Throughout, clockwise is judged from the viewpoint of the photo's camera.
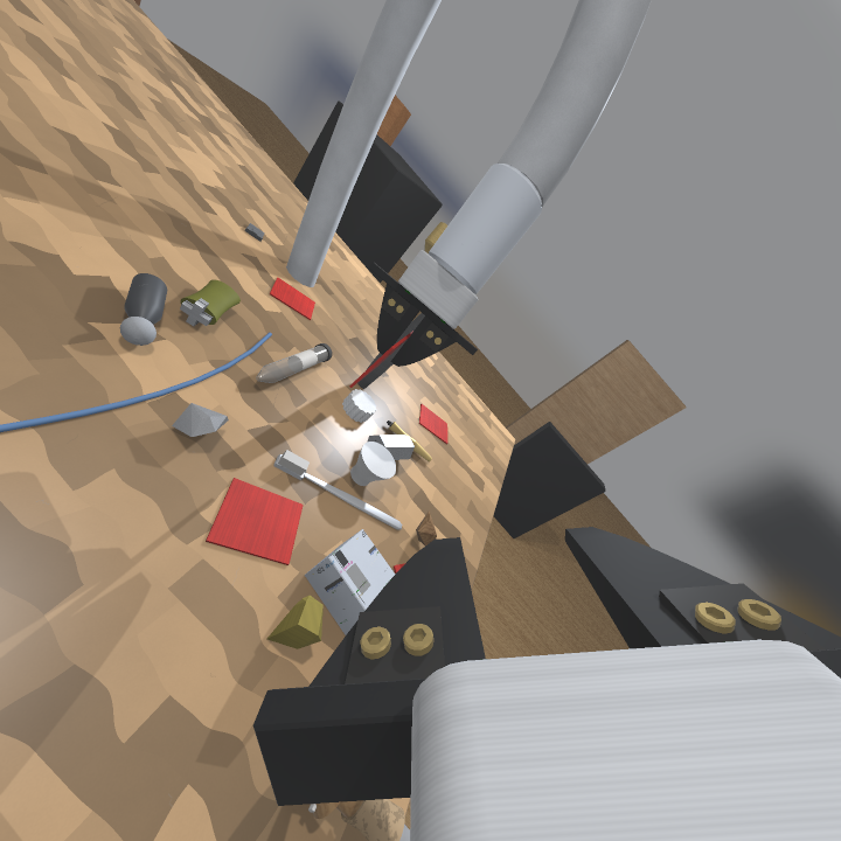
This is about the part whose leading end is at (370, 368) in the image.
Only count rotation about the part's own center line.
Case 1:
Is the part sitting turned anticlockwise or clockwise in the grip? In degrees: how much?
11 deg clockwise
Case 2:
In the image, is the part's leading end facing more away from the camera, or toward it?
toward
